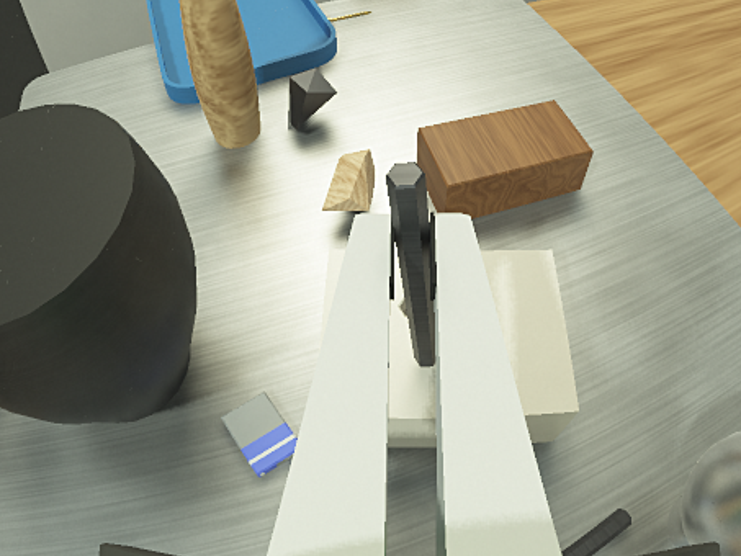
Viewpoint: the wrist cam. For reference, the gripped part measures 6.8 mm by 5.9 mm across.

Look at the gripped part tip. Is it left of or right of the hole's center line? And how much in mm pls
Right, 5.2 mm
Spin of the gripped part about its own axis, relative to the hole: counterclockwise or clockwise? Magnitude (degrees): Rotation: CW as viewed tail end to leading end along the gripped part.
0°
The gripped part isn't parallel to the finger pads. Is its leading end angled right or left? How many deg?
Right, 5°
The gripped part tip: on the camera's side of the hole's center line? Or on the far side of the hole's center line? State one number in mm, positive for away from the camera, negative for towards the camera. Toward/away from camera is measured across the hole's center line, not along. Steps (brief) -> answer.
Leading end at x=426, y=357, hole at x=412, y=306
Gap along the axis ≈ 1.8 mm
Pushed straight in, it lands at x=426, y=360
Its miss has a component of 52.8 px towards the camera
Scale that way ≈ 3.12 px/mm
Offset = 52.8 / 3.12 = 16.9 mm
=> -16.9
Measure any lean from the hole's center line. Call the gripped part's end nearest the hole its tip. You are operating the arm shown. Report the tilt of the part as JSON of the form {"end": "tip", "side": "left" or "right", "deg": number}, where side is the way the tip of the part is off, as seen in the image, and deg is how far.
{"end": "tip", "side": "right", "deg": 5}
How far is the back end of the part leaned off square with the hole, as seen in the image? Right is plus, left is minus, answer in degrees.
-5°
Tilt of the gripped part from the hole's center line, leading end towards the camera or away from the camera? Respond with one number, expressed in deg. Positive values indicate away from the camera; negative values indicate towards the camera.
1
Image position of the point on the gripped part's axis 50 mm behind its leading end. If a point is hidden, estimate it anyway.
x=414, y=255
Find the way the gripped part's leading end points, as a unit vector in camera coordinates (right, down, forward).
[0.09, 0.69, 0.71]
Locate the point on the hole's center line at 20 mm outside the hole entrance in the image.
x=414, y=268
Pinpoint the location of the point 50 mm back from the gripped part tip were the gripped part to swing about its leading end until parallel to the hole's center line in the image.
x=438, y=253
